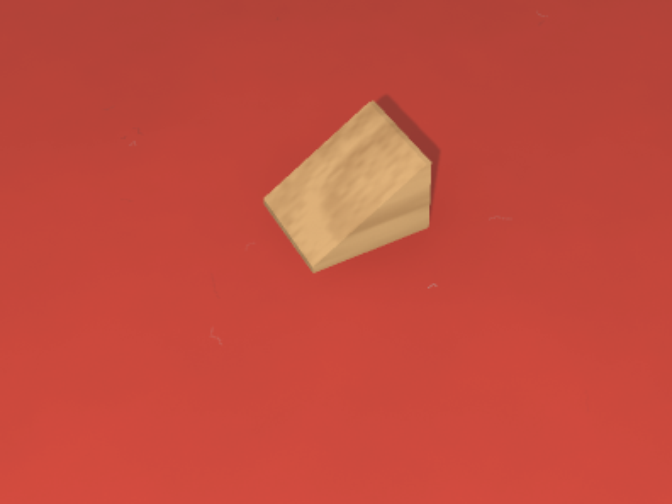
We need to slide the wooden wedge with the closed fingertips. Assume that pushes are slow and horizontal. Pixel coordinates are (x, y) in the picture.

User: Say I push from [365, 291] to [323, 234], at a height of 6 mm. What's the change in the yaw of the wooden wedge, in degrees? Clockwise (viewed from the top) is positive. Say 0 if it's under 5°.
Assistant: 23
